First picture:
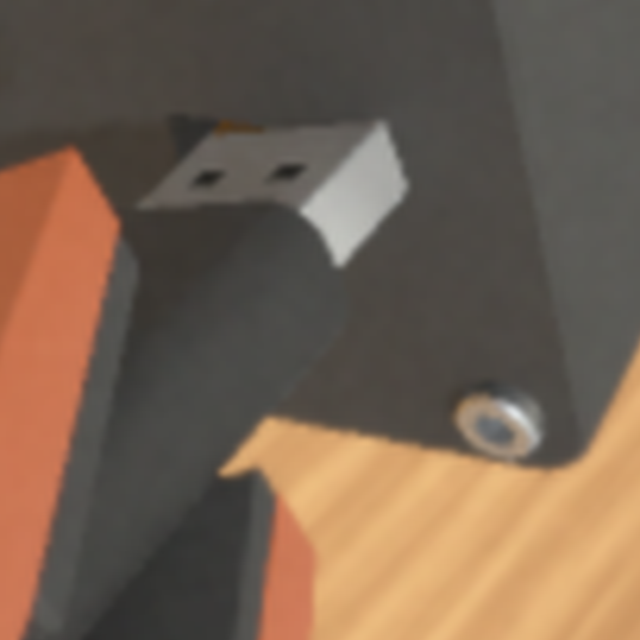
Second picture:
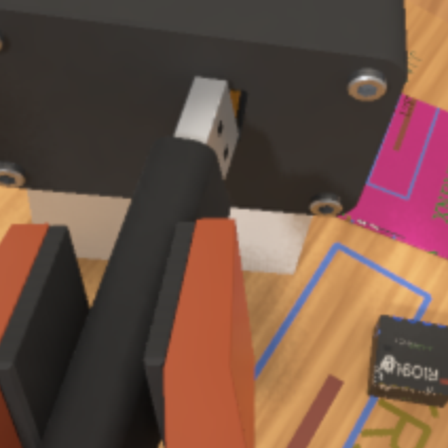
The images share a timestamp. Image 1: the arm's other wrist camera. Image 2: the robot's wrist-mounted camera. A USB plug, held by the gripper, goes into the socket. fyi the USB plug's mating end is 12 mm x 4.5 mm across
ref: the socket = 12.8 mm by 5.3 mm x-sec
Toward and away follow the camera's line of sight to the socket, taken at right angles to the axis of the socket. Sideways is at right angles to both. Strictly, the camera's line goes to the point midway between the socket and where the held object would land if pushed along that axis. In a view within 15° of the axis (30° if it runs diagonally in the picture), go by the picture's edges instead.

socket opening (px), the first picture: (270, 161)
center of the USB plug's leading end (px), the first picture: (308, 161)
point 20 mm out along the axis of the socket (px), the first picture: (102, 409)
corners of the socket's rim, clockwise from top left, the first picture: (163, 111), (360, 141), (378, 211), (185, 180)
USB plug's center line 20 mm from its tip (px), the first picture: (124, 353)
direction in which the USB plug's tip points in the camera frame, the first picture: [0.36, -0.51, 0.78]
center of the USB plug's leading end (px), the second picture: (217, 106)
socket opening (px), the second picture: (225, 115)
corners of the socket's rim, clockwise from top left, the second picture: (209, 86), (248, 90), (239, 143), (203, 139)
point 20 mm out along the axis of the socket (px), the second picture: (216, 239)
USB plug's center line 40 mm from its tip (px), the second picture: (128, 370)
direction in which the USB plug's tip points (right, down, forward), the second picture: [0.16, -0.83, 0.53]
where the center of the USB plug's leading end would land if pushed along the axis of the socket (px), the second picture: (218, 101)
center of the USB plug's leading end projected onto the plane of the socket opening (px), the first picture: (314, 152)
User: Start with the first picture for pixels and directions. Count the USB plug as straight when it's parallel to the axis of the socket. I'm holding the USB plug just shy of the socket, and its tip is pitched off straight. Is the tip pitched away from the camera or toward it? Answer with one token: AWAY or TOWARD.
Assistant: AWAY
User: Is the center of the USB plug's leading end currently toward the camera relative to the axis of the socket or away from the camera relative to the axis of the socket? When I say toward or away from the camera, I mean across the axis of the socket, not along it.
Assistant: toward
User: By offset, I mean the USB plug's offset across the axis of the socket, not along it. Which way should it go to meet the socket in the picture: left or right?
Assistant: Left
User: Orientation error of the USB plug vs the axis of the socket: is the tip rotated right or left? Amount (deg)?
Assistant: right, 6.9°
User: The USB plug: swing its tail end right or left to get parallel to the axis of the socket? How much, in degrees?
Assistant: right, 6.9°
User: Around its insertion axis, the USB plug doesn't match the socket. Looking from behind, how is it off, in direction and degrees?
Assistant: Counter-clockwise by 13.4°
